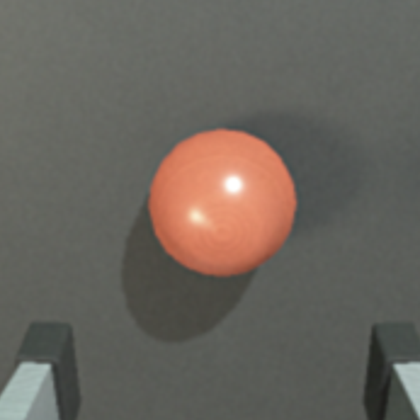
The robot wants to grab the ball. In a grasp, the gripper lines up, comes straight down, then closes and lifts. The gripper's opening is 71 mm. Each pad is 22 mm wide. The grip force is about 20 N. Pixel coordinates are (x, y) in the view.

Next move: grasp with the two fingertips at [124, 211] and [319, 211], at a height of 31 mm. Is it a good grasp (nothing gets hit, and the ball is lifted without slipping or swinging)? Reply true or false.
true
